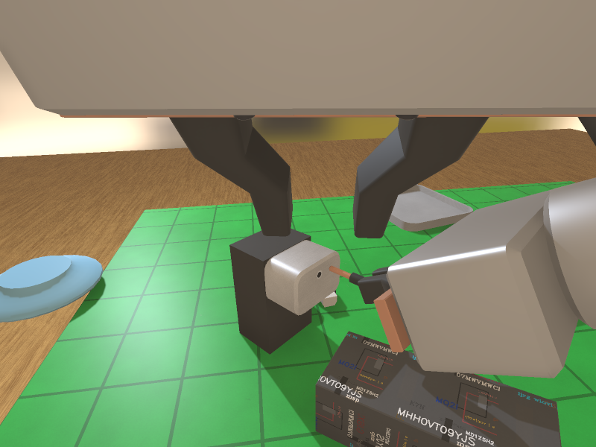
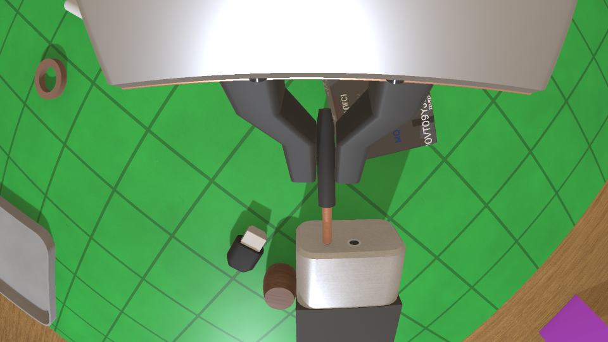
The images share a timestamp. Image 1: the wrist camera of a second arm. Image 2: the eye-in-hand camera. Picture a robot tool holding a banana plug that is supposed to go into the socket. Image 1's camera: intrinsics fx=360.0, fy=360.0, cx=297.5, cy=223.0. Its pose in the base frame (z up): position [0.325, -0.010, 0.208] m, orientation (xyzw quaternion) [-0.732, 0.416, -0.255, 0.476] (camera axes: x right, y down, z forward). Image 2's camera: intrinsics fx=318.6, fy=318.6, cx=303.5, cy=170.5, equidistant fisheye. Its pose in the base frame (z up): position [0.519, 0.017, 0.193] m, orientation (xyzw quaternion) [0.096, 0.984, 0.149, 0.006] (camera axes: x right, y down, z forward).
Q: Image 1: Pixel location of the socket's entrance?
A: (319, 274)

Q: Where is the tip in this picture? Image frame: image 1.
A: (330, 267)

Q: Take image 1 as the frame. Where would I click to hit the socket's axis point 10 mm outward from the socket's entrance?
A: (330, 280)

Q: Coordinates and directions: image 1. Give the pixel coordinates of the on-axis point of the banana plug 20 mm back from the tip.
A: (354, 278)

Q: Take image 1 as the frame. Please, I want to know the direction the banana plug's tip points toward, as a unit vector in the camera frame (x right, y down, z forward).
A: [-0.76, -0.28, 0.59]

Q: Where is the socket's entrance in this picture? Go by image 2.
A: (354, 242)

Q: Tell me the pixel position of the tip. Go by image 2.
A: (327, 242)

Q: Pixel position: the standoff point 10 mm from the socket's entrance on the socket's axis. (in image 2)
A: (355, 222)

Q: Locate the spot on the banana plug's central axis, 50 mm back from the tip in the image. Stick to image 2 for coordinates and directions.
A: (325, 127)

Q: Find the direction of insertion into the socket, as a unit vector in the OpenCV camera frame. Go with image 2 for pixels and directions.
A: [0.00, 0.96, 0.30]

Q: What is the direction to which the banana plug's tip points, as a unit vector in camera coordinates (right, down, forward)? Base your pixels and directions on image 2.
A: [0.04, 0.96, 0.27]

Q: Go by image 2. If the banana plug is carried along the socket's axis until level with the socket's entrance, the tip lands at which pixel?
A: (327, 243)

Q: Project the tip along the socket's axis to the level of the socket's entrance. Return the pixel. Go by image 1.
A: (329, 267)

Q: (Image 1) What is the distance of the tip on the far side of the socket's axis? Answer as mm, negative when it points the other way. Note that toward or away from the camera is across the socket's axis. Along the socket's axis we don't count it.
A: 9.2

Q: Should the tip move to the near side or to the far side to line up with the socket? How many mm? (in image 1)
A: near side, 9.2 mm

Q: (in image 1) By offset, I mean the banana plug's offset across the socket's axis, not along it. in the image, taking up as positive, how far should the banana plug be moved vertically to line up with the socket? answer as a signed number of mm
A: -7.3 mm

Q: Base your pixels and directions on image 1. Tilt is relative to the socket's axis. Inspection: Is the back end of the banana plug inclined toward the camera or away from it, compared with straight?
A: The back end is inclined 3° away from the camera.

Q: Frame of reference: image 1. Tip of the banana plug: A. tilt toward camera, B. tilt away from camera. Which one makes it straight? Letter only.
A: B
